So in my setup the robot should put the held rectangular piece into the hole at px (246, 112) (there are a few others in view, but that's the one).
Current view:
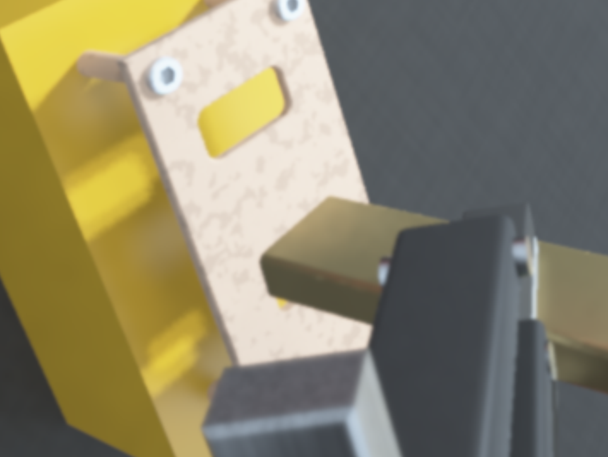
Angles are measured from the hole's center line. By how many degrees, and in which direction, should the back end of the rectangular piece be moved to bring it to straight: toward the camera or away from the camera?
6°, toward the camera

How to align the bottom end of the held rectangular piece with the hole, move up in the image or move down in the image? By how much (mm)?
20.0 mm up

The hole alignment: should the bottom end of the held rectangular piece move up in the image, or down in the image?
Up

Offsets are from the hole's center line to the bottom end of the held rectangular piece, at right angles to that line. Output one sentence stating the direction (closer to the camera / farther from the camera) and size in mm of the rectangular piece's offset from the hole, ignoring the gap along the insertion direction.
The rectangular piece is 9.4 mm closer to the camera.

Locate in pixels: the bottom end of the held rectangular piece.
[302, 244]

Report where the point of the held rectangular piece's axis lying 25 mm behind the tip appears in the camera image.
[426, 276]

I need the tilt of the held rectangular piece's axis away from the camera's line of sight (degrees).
50

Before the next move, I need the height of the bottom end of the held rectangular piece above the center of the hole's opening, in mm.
33.5

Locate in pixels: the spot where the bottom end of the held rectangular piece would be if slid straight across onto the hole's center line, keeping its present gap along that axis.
[372, 135]

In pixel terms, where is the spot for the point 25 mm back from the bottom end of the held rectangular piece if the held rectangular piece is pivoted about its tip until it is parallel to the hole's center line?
[415, 275]

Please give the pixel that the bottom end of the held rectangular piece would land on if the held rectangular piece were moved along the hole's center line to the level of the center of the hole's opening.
[176, 210]

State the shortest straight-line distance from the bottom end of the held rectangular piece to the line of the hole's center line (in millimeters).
22.2
